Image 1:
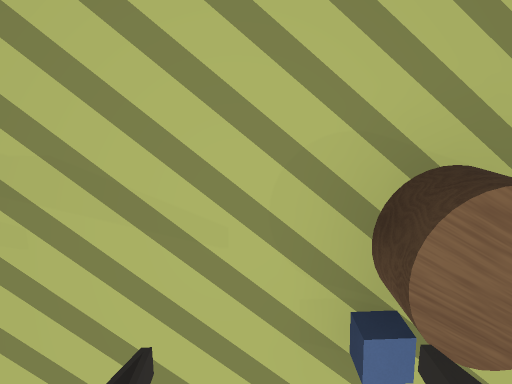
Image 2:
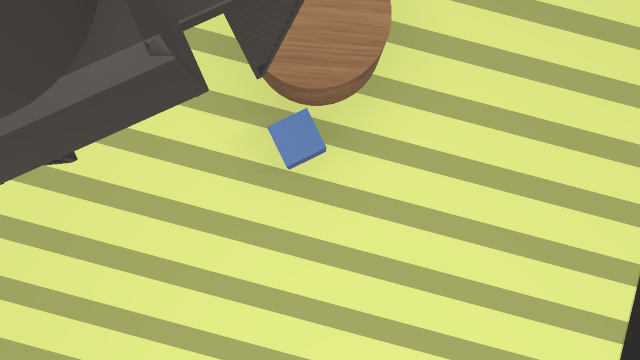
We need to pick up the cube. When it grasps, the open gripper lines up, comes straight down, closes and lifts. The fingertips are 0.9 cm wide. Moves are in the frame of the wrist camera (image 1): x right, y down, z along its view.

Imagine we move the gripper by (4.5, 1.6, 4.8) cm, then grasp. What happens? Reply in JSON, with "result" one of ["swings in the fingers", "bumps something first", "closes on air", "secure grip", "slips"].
{"result": "secure grip"}
